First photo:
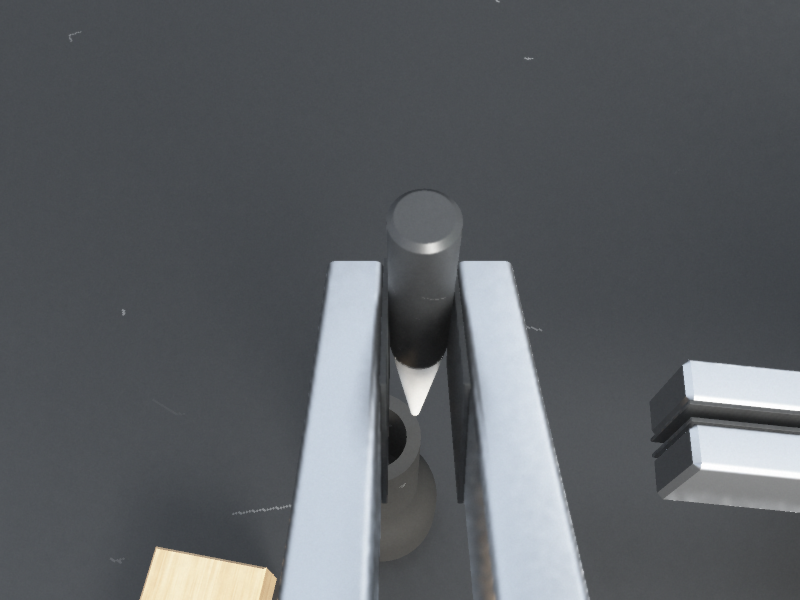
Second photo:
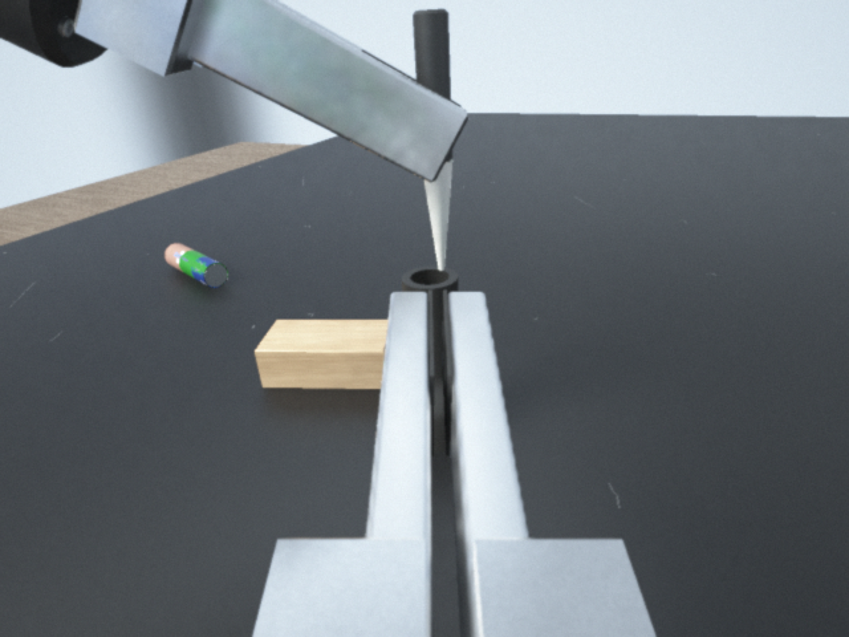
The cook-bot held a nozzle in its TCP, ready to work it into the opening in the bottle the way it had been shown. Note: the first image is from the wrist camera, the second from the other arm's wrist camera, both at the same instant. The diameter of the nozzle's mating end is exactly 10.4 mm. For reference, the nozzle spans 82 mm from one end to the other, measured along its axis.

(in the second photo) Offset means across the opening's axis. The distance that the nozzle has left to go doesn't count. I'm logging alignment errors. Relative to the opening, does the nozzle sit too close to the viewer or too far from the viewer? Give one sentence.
It sits too close to the viewer.
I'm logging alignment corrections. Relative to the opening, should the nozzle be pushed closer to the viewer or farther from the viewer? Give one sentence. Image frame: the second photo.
It should be pushed farther from the viewer.
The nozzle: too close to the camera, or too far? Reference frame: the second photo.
Too close
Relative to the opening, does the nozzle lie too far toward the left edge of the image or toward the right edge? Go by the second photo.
It lies too far toward the right edge.
